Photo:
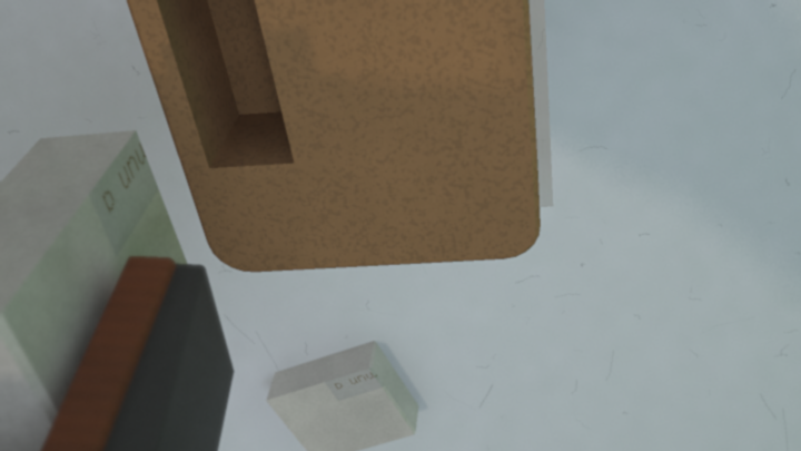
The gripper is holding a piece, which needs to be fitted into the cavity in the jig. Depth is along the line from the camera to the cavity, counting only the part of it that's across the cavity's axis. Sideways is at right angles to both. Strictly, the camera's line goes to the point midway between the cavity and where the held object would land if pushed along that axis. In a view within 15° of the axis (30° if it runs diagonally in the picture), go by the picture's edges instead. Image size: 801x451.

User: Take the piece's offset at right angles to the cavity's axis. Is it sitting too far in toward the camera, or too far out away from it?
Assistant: Too far out away from it
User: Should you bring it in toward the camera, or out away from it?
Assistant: In toward the camera
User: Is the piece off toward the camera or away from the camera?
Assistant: away from the camera
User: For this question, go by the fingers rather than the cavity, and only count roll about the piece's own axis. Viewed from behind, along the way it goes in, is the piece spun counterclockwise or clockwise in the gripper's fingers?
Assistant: counterclockwise
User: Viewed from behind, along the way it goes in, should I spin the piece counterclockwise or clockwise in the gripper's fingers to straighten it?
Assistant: clockwise
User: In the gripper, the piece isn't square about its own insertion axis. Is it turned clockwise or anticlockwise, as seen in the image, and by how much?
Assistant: anticlockwise, 8°
